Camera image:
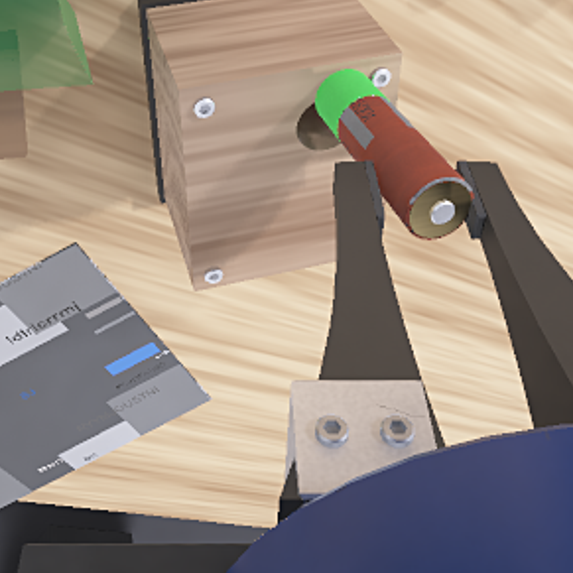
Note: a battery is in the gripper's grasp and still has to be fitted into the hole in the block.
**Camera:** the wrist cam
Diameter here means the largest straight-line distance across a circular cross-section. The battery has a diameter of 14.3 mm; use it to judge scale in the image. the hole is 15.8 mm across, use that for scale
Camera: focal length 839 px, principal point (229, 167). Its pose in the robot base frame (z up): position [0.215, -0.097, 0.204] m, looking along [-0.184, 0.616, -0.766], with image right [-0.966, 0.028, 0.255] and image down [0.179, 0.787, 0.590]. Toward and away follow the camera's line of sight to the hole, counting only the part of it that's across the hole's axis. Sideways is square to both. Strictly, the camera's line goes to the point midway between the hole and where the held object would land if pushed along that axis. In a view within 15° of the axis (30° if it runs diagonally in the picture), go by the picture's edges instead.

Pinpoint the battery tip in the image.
(342, 95)
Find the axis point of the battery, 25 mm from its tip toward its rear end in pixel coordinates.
(386, 146)
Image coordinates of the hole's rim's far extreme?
(340, 144)
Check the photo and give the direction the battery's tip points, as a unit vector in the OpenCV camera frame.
[-0.26, -0.51, 0.82]
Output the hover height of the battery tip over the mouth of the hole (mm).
0.8
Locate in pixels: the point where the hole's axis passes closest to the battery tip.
(328, 126)
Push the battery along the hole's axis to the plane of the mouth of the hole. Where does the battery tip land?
(341, 94)
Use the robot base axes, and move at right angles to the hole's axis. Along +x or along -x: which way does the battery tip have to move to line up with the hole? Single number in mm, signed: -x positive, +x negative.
-3.4
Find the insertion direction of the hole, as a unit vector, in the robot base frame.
[0.00, 0.00, -1.00]
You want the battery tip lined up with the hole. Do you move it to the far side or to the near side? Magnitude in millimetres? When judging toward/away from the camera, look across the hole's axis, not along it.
5.5 mm to the far side
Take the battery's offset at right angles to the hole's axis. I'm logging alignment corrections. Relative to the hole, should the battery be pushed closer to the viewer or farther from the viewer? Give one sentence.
It should be pushed farther from the viewer.
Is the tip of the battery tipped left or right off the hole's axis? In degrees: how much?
3° left
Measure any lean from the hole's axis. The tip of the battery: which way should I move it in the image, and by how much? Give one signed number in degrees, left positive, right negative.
-3°
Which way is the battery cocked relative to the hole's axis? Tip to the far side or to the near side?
Far side
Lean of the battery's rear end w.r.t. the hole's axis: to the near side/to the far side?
Near side
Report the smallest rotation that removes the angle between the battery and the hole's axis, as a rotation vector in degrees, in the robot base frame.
[-6, 1, 0]
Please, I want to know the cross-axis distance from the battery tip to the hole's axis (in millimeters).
8.9
